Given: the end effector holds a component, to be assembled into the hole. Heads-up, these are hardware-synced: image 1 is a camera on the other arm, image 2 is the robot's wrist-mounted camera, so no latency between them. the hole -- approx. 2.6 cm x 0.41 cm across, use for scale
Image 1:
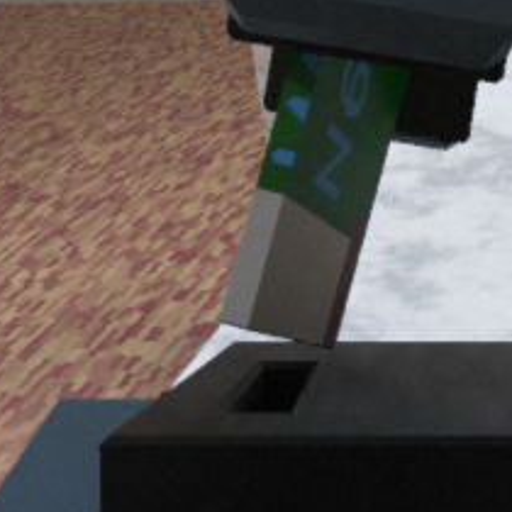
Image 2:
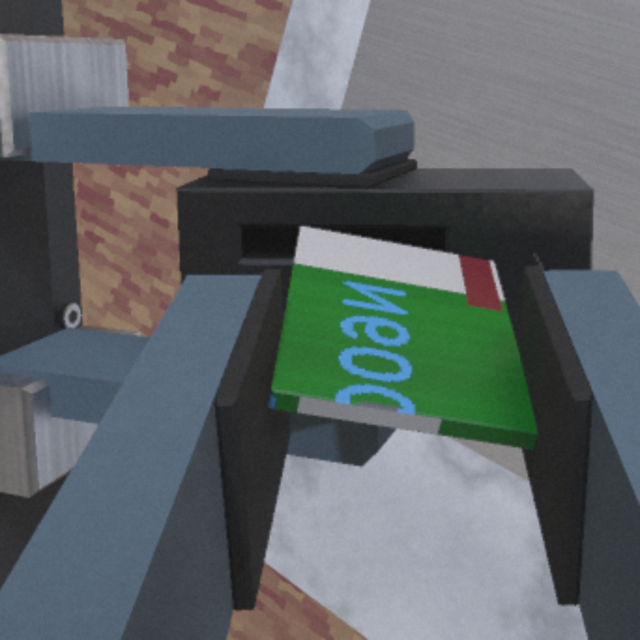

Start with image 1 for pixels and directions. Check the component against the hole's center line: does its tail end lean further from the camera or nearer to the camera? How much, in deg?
further, 5°

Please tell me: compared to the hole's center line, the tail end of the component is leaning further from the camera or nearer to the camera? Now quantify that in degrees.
further, 5°

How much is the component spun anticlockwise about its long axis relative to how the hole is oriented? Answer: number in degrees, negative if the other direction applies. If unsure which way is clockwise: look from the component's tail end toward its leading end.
-13

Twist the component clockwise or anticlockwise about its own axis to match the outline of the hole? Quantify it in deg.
anticlockwise, 13°

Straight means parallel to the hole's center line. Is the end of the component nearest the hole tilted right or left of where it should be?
left

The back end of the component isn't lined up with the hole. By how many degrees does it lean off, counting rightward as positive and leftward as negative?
+15°

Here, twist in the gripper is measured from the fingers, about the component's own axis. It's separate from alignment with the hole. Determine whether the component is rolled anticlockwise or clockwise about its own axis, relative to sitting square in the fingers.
clockwise

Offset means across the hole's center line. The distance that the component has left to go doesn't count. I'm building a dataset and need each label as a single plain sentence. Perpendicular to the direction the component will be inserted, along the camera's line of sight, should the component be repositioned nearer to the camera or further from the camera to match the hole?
It should be repositioned nearer to the camera.

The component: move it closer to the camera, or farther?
Closer
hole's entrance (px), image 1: (274, 382)
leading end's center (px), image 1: (284, 338)
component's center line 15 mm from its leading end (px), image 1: (334, 153)
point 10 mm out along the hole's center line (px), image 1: (273, 241)
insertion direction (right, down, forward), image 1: [0.00, 1.00, 0.03]
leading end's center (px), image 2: (396, 250)
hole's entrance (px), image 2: (342, 245)
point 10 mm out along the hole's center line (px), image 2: (329, 263)
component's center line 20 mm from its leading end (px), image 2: (401, 343)
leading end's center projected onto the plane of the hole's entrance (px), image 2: (398, 246)
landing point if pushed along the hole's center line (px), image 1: (284, 370)

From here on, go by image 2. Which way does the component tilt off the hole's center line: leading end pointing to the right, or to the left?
left

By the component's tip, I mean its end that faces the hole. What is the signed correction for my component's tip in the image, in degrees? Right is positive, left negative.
6°

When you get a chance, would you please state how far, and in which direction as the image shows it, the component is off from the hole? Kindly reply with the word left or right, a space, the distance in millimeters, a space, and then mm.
right 7.1 mm

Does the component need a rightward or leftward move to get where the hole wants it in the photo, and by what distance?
Leftward, 7.1 mm
